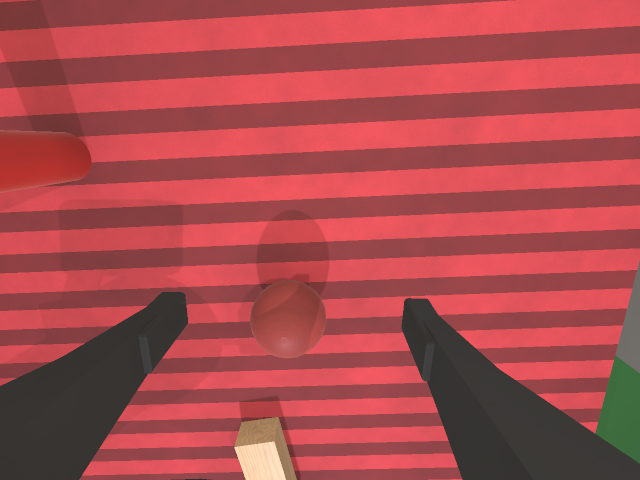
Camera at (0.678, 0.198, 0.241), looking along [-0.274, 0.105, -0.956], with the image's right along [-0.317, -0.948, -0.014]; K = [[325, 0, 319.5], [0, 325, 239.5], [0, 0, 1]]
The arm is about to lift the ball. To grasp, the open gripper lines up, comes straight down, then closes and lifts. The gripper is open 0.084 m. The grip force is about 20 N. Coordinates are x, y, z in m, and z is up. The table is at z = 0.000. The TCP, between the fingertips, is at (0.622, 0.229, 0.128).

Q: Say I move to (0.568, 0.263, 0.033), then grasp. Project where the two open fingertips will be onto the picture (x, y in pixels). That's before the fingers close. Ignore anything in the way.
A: (229, 319) and (344, 322)

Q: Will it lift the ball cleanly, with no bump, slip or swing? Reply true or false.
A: true

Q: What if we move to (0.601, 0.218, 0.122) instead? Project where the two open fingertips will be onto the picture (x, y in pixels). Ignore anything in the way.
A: (236, 334) and (436, 340)

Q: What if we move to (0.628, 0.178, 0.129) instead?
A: (304, 255) and (534, 261)
